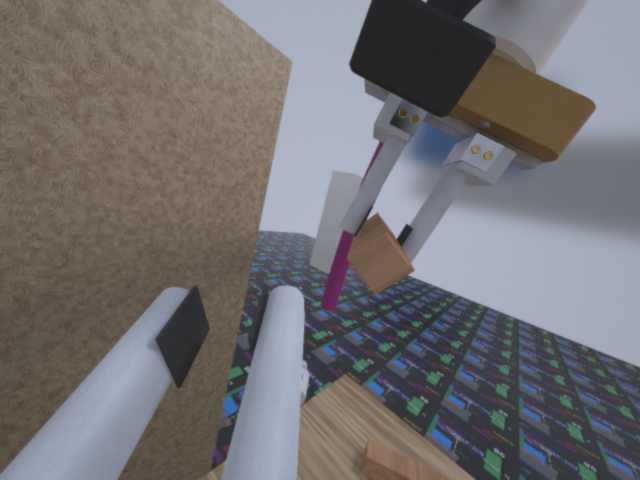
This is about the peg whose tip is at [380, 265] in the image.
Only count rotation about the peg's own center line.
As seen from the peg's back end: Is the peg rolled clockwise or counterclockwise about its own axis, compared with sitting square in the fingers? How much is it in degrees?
counterclockwise, 24°
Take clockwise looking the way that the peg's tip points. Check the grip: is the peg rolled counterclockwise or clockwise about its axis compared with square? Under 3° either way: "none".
counterclockwise
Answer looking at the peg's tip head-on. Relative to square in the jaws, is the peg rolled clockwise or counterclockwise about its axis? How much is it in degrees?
clockwise, 24°
